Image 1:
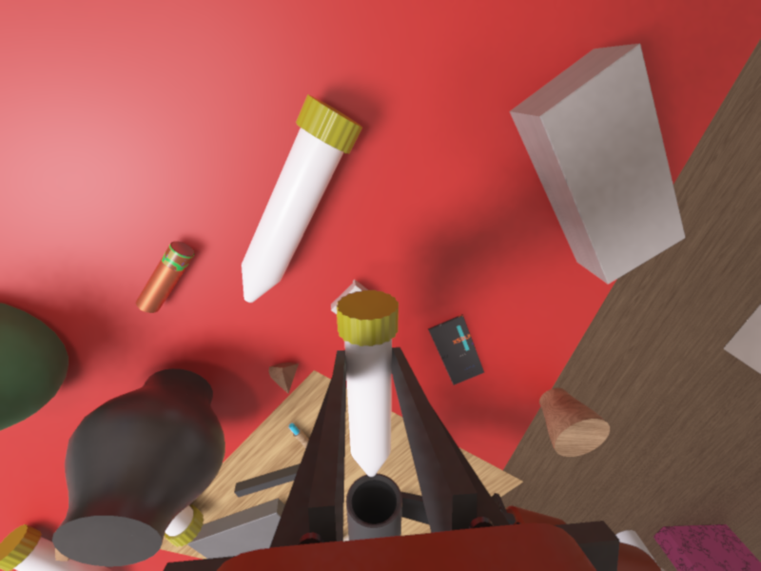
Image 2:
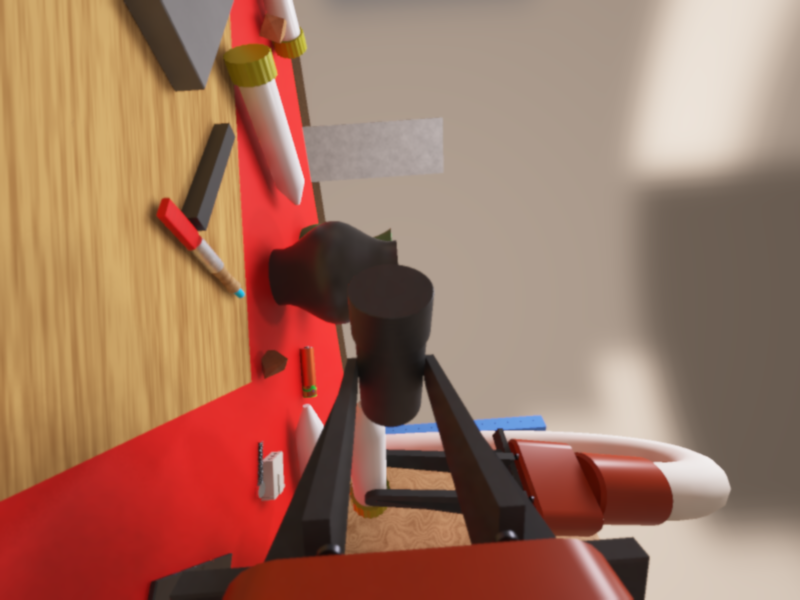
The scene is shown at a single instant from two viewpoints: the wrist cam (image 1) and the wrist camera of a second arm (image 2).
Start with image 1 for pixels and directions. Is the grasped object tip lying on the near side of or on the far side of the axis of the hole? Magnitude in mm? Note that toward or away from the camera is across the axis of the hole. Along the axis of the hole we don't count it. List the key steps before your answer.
Image 1: leading end at x=371, y=472, hole at x=374, y=498
Image 2: leading end at x=362, y=404, hole at x=390, y=399
Let g be the gap along the axis, d the offset away from image 1's camera, and s the offset to the right in image 1
s ≈ -1.4 mm
In image 1 it looks 15.1 mm out along the axis: 0.55 g + 0.84 d = 15.1
In image 2 it looks -16.1 mm across the axis (right is positive): -0.99 d + 0.12 s = -16.1
Solving: g = 2.9 mm, d = 16.1 mm
Final answer: 16.1 mm to the far side
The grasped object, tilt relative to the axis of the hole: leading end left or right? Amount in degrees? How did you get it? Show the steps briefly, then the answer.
Leading end at x=371, y=472
50 mm back along its center line: x=370, y=415
If it were straight, that would be at x=370, y=415
The difference has a component of 0.0 px left
At about 1.68 px/mm, that's 0.0 / 1.68 = 0.0 mm
Its back end leans asin(0.0 / 50) = 0° that way
Final answer: 0 degrees
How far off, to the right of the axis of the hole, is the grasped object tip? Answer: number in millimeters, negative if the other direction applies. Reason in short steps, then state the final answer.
Leading end at x=371, y=472, hole at x=374, y=498
Gap along the axis ≈ 2.9 mm
Pushed straight in, it lands at x=371, y=475
Its miss has a component of 2.1 px left
Scale that way ≈ 1.56 px/mm
Offset = 2.1 / 1.56 = 1.3 mm
Final answer: -1.3
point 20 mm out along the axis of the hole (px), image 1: x=373, y=477
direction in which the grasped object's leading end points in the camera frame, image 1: [0.00, 0.90, 0.44]
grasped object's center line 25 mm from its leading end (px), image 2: x=364, y=427
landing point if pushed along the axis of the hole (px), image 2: x=362, y=401
